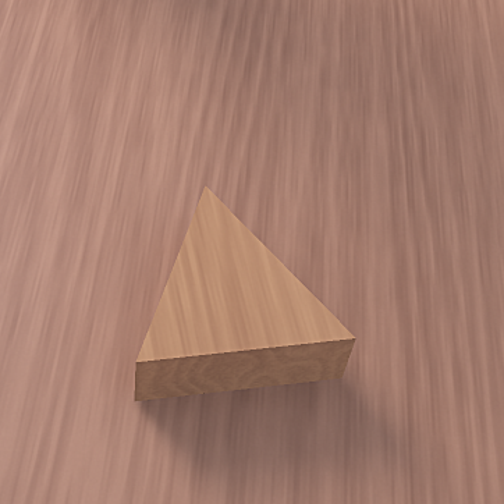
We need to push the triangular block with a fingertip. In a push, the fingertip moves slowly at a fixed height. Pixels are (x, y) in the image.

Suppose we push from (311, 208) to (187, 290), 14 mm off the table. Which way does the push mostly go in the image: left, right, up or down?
left

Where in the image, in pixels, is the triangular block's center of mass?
(228, 311)

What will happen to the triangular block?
It slides, and turns counterclockwise by about 40° (seen from above).
